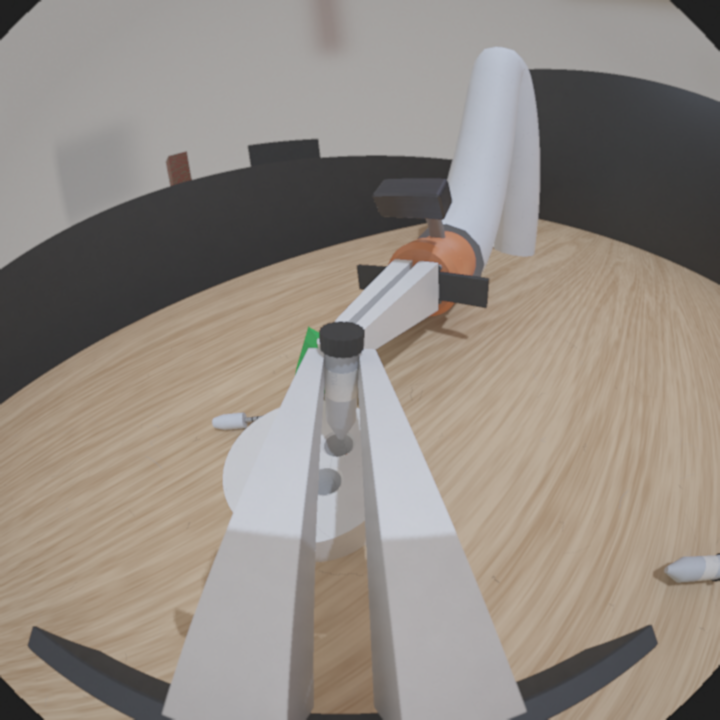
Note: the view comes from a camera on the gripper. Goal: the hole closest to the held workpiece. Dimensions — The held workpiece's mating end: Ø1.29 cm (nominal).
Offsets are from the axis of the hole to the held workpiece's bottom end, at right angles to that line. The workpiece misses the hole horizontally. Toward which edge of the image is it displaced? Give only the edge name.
right

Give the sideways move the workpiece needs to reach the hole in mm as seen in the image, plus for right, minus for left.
-1.8 mm

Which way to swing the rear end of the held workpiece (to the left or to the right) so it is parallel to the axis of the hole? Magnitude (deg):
left, 8°

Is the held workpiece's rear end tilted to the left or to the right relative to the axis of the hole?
right

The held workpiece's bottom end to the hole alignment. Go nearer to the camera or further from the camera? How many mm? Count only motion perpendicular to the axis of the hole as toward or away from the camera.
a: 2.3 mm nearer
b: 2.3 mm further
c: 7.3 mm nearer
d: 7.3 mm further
a

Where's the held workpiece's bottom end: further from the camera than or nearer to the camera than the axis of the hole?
further

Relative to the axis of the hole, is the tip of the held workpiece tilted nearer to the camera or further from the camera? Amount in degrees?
nearer, 2°

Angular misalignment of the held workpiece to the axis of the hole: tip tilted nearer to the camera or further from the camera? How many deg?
nearer, 2°
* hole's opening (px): (338, 443)
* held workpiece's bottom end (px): (340, 436)
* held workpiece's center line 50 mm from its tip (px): (341, 337)
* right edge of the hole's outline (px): (352, 440)
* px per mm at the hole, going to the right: 2.2
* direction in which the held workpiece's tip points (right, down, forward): [-0.03, 0.86, 0.52]
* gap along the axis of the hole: 1.5 mm
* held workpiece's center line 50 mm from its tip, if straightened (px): (322, 342)
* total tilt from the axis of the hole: 8°
